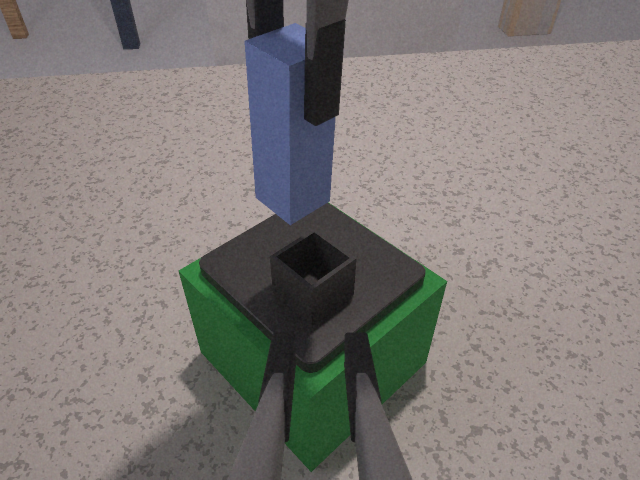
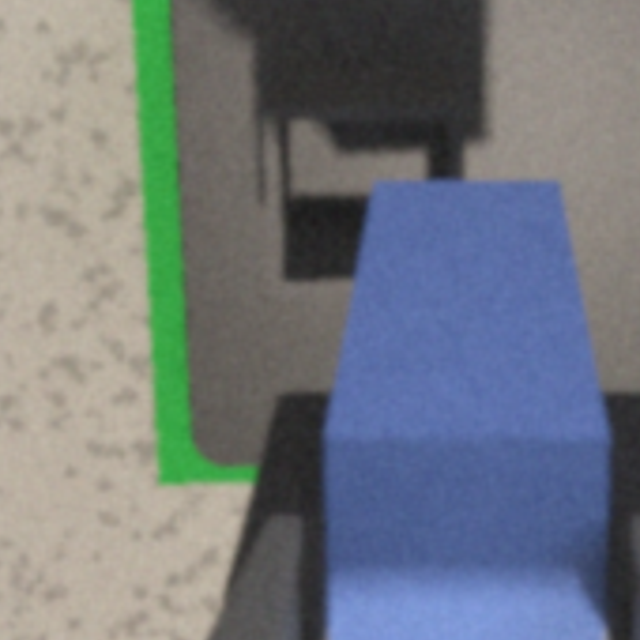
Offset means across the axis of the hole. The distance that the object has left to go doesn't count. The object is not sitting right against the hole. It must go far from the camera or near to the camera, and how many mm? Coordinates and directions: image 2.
Near to the camera, by 1.2 mm.

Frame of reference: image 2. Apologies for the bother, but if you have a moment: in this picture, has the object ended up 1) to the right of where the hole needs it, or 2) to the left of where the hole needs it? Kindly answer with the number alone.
1

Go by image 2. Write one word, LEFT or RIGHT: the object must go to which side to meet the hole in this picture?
LEFT

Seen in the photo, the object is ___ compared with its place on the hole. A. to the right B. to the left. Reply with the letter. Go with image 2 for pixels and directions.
A

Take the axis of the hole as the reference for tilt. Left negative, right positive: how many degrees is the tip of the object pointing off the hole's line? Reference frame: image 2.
3.0°

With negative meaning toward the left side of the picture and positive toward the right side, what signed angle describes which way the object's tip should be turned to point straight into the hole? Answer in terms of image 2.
-3.0°
